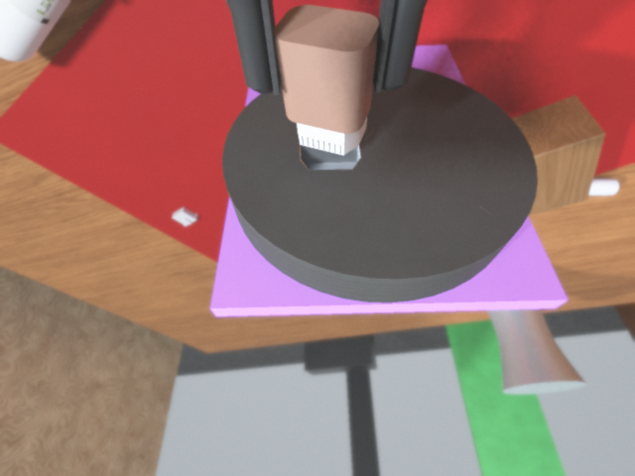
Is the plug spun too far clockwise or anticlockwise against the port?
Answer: clockwise
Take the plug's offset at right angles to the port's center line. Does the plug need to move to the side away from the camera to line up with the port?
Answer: Yes
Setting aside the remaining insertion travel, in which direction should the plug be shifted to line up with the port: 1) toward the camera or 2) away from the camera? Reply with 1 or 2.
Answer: 2
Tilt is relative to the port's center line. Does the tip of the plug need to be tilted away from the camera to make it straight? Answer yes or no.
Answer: no
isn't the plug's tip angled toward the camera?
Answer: no
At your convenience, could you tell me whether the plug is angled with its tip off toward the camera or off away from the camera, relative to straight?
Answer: Away
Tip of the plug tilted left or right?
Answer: Right
